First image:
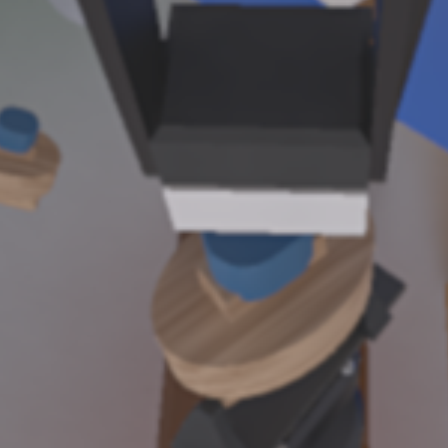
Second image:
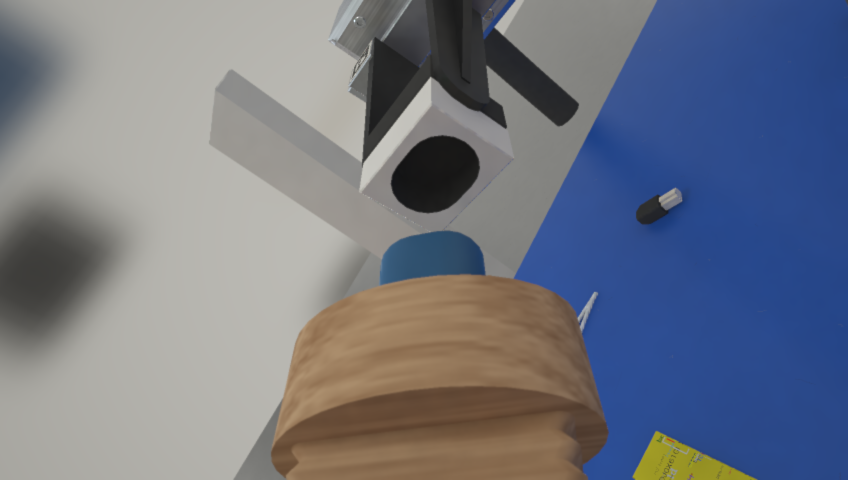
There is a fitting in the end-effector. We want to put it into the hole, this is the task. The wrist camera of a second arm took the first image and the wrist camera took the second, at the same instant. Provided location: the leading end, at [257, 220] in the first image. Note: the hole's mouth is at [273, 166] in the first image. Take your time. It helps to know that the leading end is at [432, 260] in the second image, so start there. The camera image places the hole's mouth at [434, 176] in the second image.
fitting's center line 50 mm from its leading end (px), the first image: [270, 311]
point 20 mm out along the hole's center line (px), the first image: [279, 217]
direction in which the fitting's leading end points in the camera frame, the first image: [0.03, -0.45, -0.89]
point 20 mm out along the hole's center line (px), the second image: [435, 224]
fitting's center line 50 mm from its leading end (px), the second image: [435, 464]
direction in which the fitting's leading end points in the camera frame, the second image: [0.00, -0.66, 0.75]
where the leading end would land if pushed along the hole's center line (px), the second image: [431, 193]
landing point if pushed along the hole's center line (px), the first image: [247, 153]

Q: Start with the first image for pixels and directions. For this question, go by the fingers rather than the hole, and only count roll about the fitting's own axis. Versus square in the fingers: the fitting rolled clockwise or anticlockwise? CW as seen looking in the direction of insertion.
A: anticlockwise

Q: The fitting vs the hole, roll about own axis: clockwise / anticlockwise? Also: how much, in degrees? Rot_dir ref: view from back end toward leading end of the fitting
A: clockwise, 41 degrees

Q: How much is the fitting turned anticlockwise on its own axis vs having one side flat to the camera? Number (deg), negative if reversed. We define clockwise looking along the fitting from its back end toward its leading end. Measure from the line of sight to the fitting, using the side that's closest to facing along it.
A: -30

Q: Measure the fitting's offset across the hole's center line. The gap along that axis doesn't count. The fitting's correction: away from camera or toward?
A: Toward the camera.

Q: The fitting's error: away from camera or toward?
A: Away from the camera.
